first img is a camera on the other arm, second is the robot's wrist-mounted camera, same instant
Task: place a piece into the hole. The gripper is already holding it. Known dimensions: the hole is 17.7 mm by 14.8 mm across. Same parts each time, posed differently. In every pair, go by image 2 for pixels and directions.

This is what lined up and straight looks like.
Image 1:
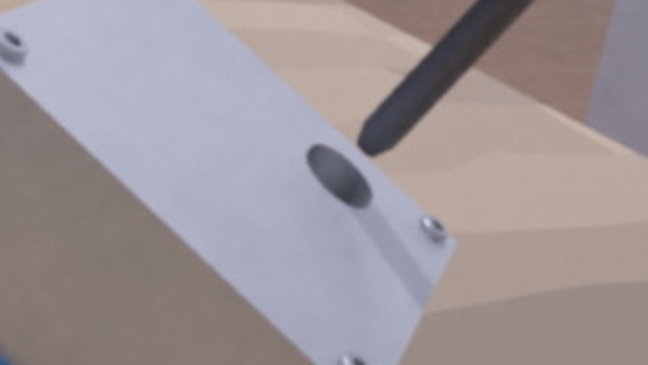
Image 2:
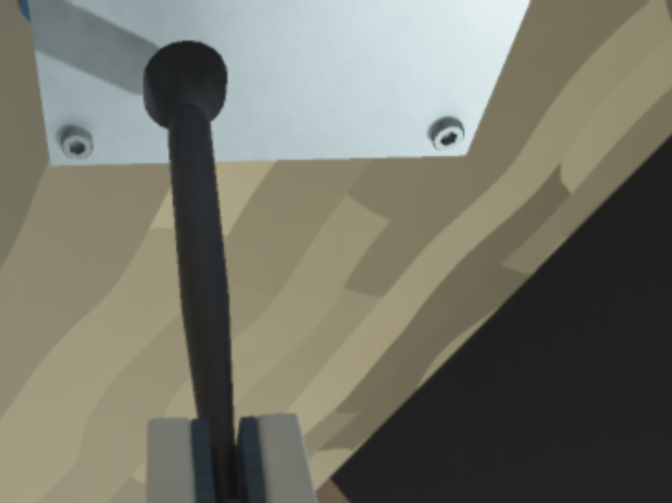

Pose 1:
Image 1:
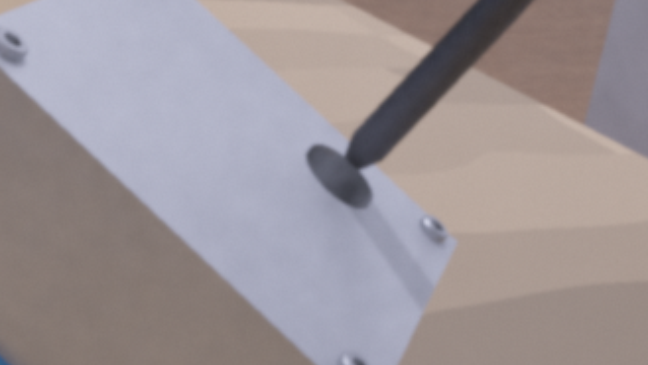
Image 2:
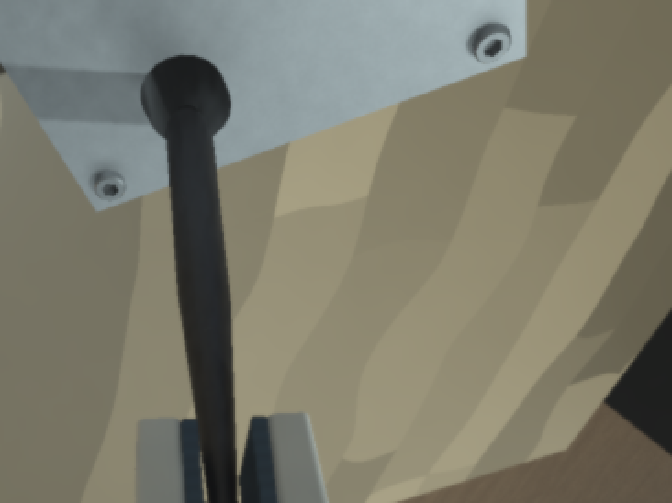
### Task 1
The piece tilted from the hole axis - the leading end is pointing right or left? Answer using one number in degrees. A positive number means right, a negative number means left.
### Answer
0
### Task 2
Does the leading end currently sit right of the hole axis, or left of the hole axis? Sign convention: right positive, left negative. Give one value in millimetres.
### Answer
0
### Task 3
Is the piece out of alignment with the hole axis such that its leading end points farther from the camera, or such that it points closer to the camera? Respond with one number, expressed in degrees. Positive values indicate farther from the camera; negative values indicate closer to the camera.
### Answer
0
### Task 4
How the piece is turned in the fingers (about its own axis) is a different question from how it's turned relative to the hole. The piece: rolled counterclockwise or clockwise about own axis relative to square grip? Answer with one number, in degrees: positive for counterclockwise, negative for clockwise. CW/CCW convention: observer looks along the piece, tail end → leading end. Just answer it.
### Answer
23

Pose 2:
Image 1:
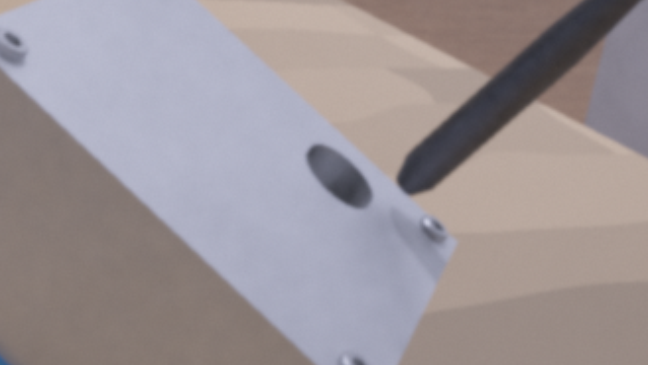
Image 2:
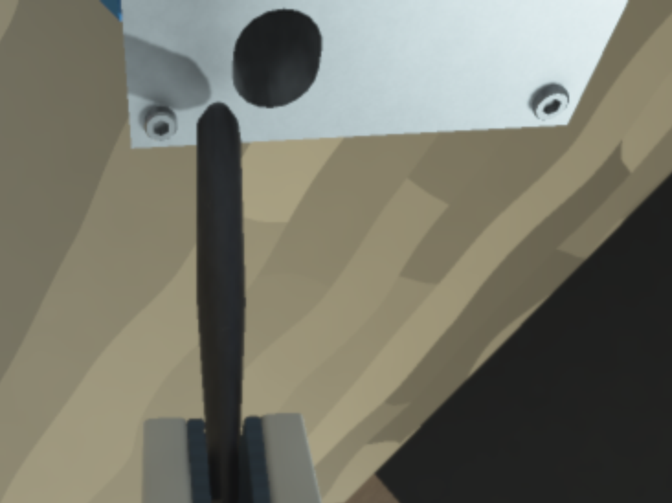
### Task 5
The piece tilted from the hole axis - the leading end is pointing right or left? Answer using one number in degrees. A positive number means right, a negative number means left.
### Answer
4
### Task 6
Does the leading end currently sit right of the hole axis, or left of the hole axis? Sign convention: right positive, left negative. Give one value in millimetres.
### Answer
-11
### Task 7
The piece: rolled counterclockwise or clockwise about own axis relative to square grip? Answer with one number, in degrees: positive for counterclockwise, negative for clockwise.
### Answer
13

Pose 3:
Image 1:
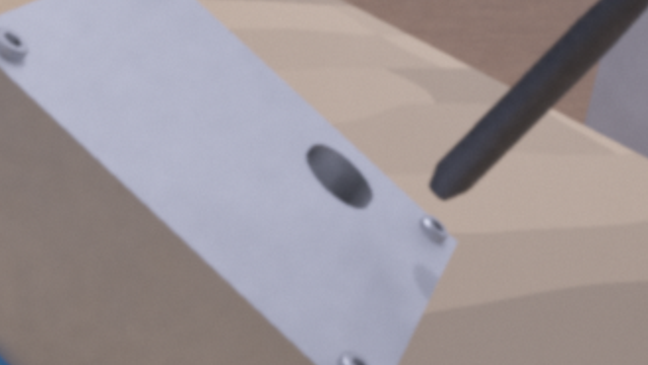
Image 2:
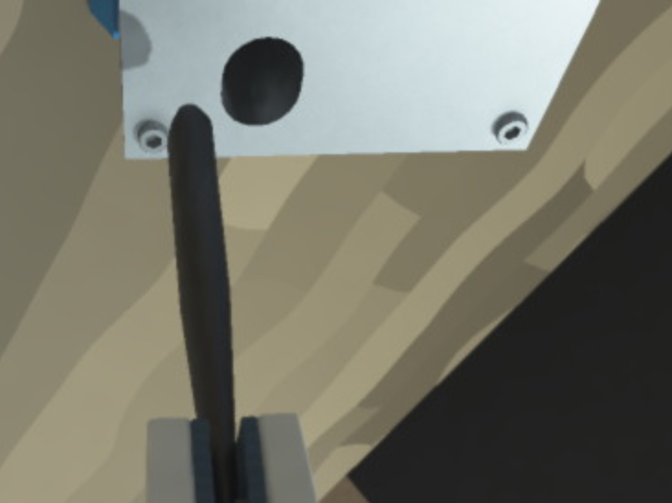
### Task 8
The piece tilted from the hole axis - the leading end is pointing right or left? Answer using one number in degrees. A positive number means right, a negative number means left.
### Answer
0
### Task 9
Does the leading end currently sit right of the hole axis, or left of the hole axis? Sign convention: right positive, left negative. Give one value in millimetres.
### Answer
-14
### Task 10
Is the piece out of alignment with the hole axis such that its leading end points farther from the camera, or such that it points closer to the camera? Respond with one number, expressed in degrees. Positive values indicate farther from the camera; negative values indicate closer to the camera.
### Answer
0
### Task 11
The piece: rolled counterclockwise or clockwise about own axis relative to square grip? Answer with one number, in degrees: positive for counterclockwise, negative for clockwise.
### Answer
-8

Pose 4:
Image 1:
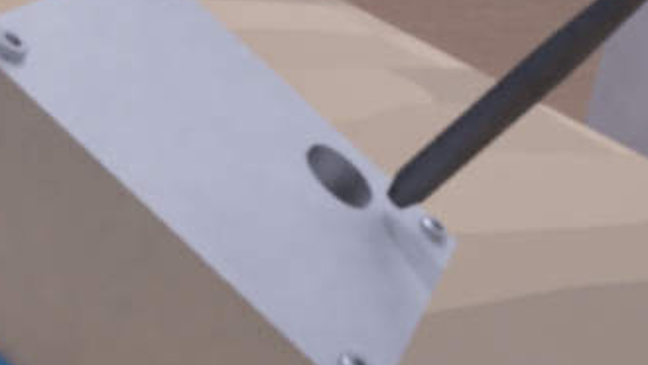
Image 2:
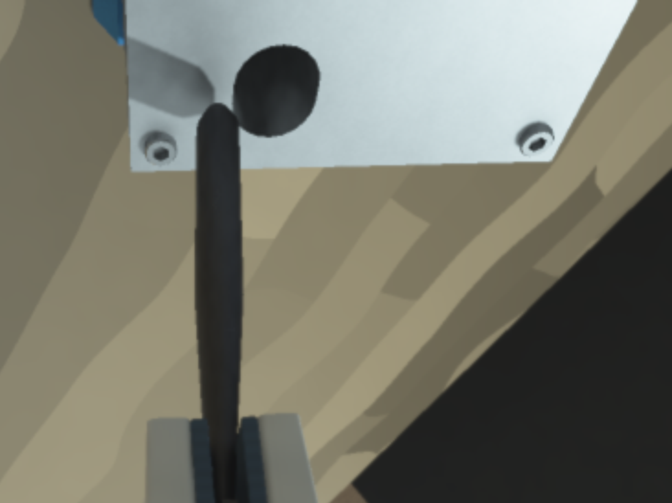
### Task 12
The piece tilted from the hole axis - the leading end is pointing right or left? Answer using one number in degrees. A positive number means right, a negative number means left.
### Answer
4
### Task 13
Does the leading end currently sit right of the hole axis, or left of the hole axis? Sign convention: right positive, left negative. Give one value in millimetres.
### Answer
-10
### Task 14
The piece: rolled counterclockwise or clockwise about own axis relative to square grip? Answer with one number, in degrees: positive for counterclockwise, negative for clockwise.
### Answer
-2

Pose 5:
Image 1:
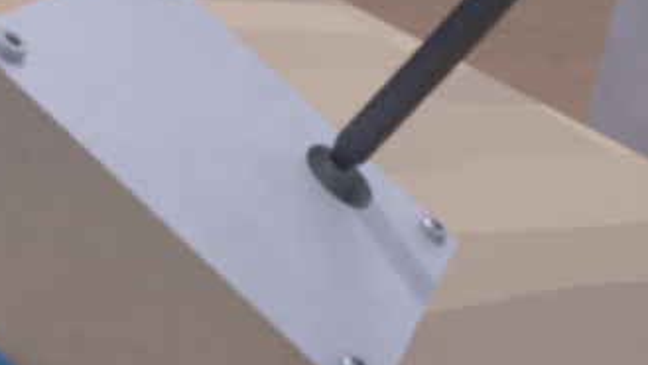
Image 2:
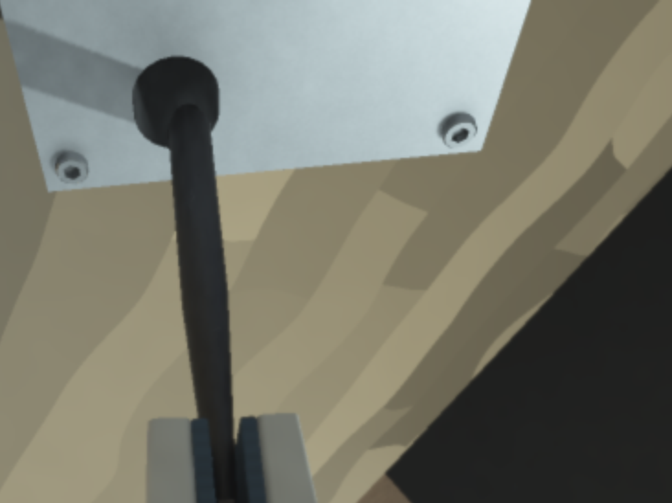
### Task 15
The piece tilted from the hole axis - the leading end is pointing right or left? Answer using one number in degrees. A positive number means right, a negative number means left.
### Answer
0
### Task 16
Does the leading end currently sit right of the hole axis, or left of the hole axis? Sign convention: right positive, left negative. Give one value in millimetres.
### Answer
2
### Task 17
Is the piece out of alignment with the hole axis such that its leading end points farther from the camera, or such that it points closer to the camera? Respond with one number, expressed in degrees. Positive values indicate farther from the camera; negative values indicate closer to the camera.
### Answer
0
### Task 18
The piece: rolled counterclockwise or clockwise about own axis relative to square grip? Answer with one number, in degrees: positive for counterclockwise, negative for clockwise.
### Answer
5
